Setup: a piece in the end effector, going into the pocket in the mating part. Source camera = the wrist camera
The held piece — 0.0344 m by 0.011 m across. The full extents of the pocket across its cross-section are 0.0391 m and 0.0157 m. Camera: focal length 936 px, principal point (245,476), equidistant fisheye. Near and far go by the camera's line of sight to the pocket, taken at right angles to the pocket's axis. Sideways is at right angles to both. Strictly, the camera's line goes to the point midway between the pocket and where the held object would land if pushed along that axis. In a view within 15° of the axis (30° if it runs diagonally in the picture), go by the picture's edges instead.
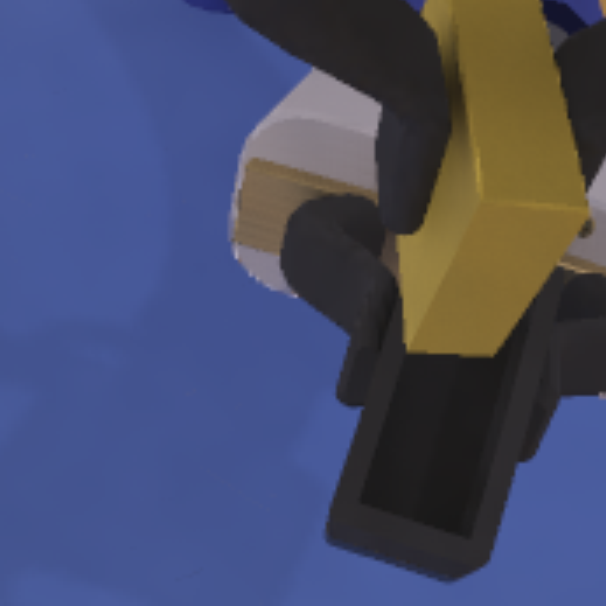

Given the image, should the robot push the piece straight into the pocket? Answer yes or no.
No. Tilt the piece's tail end 3 deg to the left and 9 deg toward the viewer, pivoting on its leading end. Turn it 19 deg clockwise, as seen from its tail end. Shift the piece 10 mm to the right and 13 mm toward the viewer. Then guide it straight in.
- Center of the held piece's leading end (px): (437,235)
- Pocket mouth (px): (455,386)
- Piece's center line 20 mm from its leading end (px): (480,140)
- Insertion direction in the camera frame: [0.05, 0.20, 0.98]
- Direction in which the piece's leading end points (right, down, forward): [-0.06, 0.31, 0.95]
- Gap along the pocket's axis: 13 mm
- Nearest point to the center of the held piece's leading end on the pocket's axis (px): (472,355)
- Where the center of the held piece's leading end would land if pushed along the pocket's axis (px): (424,276)
